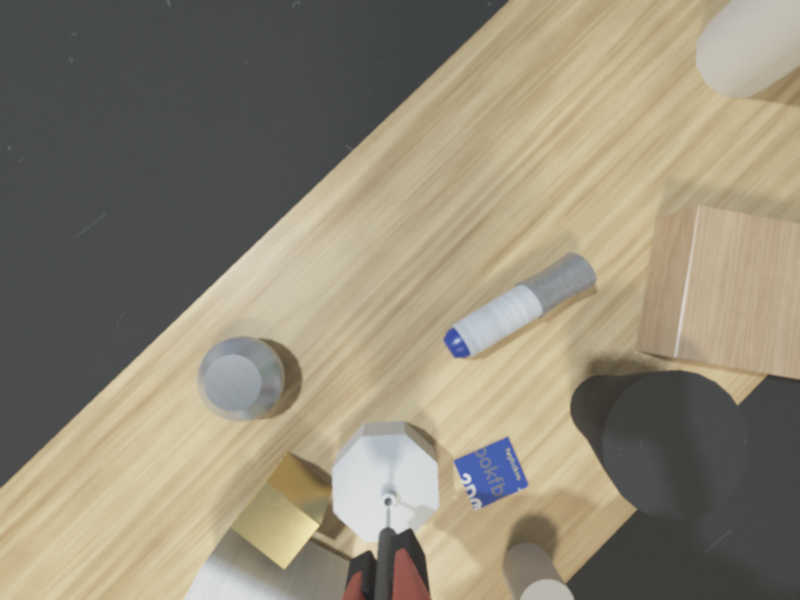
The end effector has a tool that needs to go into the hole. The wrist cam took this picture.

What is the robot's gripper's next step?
It's lined up and straight, so push it straight in.

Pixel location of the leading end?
x=388, y=506

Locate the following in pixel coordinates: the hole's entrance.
x=388, y=501

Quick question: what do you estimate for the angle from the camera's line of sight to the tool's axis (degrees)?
35

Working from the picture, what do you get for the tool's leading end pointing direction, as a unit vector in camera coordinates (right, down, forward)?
[-0.02, 0.01, 1.00]

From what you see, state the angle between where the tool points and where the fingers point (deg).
0

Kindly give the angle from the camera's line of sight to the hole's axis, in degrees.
34

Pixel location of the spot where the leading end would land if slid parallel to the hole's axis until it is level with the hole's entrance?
x=388, y=502

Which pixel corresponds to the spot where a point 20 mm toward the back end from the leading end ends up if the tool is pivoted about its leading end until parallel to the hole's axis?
x=387, y=538

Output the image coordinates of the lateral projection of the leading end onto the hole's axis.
x=388, y=506

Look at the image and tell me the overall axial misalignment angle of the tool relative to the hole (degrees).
0
